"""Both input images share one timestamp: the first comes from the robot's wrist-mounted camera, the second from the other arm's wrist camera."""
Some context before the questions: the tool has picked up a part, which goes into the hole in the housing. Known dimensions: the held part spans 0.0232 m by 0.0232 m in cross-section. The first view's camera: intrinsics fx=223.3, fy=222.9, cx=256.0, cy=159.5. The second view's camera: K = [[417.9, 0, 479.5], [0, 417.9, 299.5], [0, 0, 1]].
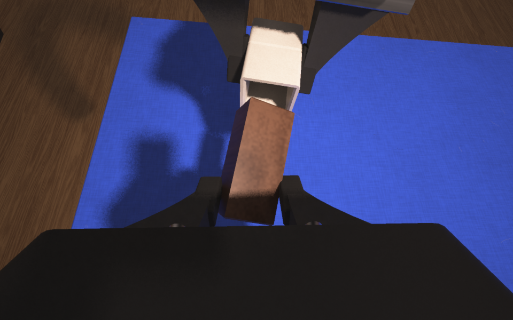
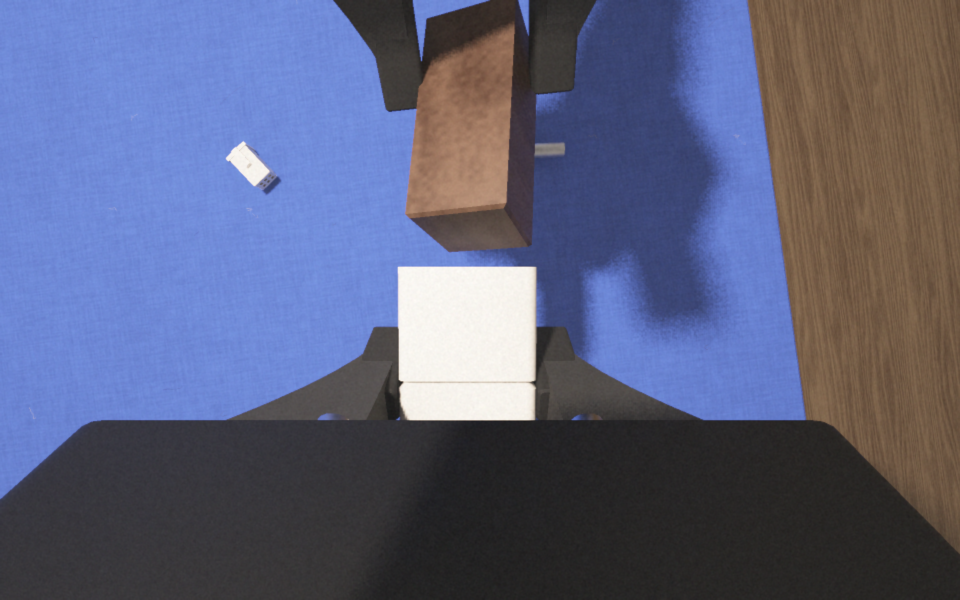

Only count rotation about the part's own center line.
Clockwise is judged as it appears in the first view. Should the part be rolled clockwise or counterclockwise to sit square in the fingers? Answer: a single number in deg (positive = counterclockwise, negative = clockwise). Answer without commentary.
+22
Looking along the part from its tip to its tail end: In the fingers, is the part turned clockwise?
No
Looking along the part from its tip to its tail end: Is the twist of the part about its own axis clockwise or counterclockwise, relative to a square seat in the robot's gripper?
Counterclockwise
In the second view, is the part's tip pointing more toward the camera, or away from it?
Toward
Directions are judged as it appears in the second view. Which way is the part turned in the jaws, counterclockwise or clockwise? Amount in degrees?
Counterclockwise, 22°
